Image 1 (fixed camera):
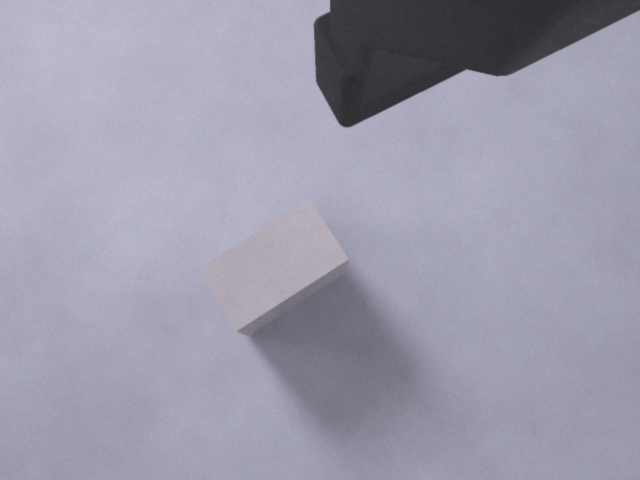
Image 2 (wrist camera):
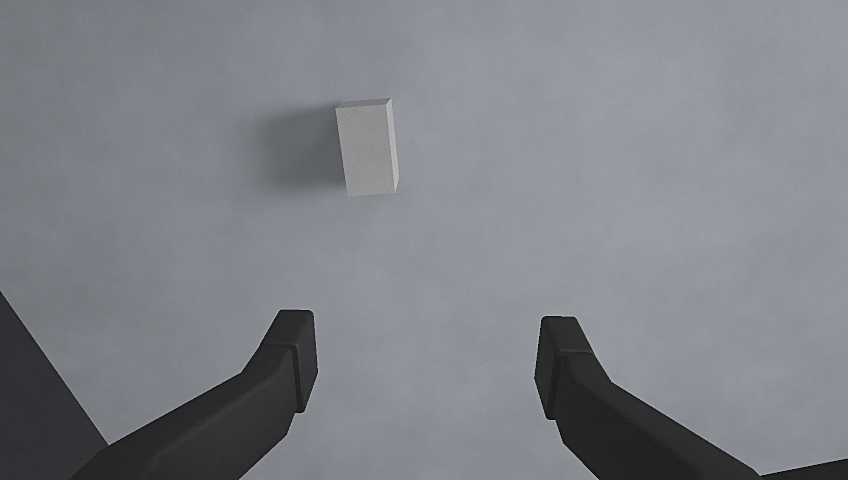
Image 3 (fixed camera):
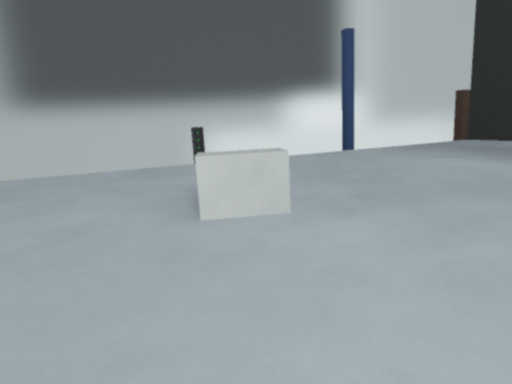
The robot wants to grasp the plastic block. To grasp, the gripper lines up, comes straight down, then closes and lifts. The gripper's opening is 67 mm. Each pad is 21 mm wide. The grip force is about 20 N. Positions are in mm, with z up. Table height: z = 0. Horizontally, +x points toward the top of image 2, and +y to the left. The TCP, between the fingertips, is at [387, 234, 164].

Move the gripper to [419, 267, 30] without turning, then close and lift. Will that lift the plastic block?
Yes.
